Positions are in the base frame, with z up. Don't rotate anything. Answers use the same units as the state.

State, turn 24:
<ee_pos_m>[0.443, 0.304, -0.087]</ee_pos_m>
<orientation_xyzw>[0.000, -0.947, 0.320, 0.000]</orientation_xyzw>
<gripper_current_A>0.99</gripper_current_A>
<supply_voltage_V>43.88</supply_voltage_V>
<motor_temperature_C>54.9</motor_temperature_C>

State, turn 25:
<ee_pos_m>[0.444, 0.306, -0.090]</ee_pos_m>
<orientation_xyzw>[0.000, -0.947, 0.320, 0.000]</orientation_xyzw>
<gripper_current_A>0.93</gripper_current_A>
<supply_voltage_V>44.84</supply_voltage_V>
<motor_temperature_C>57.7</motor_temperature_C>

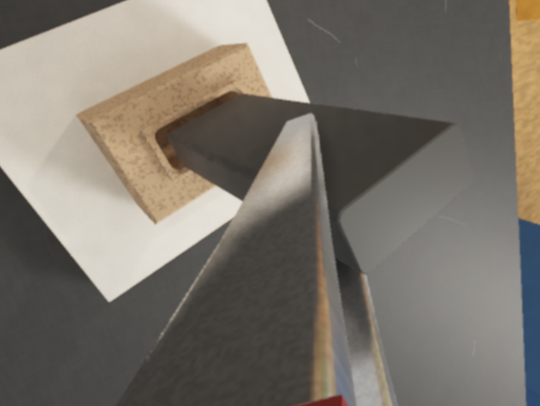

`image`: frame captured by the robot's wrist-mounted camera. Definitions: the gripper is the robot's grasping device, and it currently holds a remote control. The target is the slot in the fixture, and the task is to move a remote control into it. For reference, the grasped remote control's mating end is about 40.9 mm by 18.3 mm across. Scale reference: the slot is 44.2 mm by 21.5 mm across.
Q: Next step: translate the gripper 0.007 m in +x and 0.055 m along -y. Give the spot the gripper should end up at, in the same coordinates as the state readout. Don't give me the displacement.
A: [0.451, 0.251, -0.090]

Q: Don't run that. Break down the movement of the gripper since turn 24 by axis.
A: [0.001, 0.002, -0.003]
